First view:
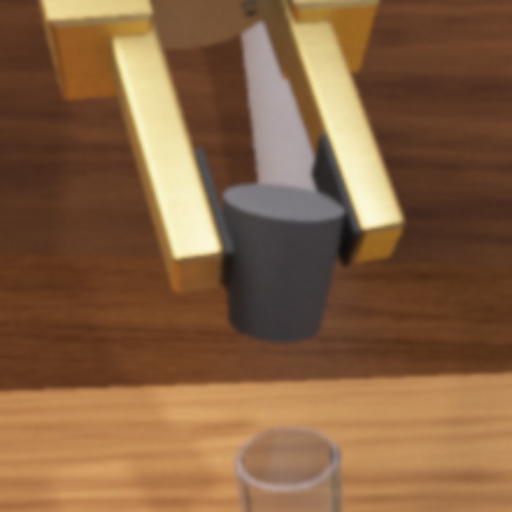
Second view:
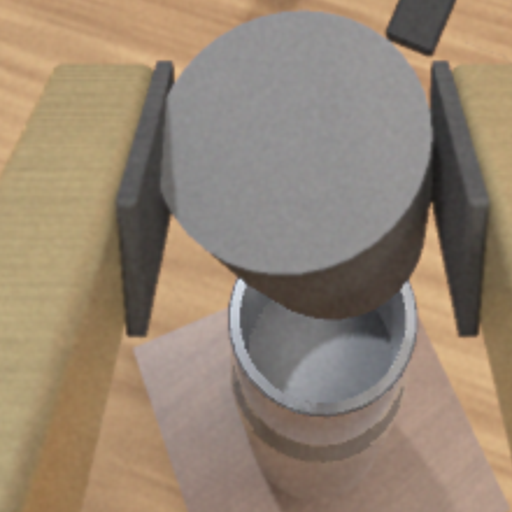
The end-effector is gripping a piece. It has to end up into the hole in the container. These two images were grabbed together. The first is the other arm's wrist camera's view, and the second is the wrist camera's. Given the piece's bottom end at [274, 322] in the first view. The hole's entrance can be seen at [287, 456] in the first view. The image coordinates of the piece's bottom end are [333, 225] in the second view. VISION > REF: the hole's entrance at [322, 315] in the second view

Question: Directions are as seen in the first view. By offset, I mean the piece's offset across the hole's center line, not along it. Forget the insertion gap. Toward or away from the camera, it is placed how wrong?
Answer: Too much toward the camera
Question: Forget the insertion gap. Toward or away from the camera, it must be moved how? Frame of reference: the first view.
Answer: Away from the camera
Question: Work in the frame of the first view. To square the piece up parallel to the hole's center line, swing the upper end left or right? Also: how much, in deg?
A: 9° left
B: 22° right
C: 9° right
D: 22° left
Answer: A
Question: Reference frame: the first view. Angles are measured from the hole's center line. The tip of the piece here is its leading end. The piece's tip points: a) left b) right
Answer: a
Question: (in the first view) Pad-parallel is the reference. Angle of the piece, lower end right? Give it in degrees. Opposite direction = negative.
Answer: -10
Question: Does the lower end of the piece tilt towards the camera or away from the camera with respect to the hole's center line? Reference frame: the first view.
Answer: towards
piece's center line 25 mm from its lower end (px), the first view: [284, 211]
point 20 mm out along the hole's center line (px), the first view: [281, 390]
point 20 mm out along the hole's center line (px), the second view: [325, 277]
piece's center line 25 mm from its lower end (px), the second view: [294, 141]
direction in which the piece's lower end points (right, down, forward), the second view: [0.17, 0.49, 0.86]
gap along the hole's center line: 38.5 mm
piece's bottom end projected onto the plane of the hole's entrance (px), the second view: [326, 309]
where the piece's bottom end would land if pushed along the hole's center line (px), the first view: [286, 458]
